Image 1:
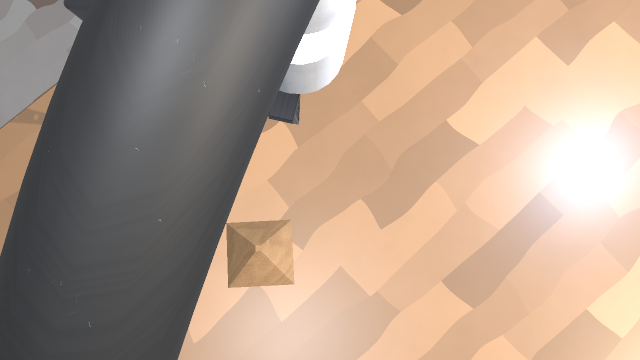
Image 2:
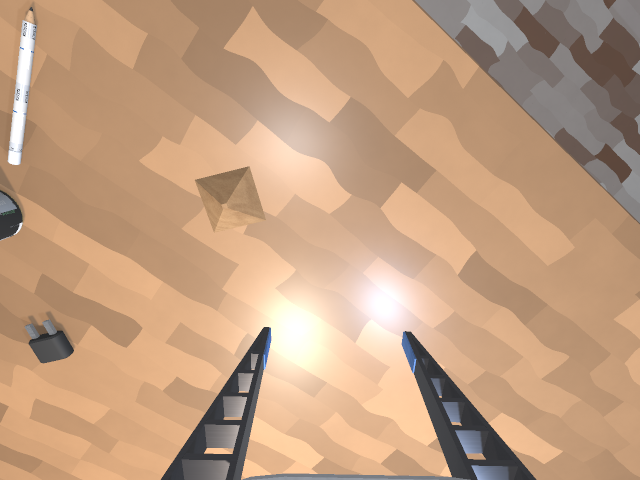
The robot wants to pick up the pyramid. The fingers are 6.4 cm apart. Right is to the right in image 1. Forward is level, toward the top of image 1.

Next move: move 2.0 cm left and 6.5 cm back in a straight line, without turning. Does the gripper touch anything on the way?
No.
